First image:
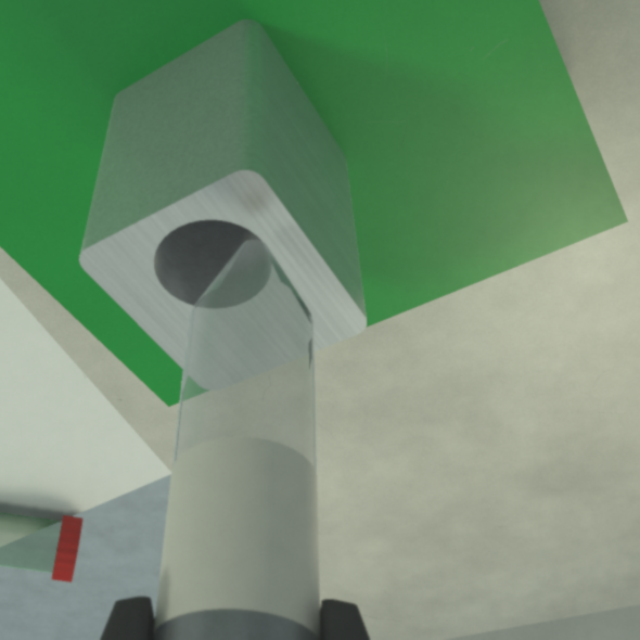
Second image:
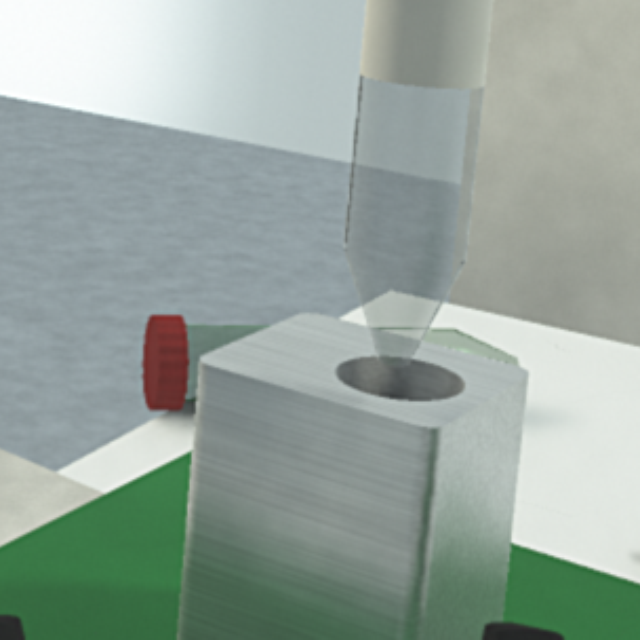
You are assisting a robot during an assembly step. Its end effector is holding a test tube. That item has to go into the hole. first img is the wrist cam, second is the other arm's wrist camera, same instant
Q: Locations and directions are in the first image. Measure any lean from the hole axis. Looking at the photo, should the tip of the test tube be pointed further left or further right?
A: It should be pointed further left.
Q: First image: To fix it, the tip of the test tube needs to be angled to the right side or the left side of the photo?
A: It needs to be angled to the left side.
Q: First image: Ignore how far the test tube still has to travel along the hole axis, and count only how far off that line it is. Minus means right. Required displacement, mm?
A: 8 mm
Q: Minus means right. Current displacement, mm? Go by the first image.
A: -8 mm
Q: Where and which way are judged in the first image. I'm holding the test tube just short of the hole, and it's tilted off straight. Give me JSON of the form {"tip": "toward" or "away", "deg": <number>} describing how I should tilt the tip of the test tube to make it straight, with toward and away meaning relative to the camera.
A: {"tip": "away", "deg": 2}
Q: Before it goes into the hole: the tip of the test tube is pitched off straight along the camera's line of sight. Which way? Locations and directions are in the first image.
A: Toward the lens
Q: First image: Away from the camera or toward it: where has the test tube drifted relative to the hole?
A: Toward it
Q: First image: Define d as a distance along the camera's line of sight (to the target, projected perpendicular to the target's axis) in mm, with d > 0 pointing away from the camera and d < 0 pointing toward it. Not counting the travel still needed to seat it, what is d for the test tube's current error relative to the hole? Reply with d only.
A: -10
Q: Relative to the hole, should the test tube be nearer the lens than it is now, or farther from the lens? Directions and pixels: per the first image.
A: Farther
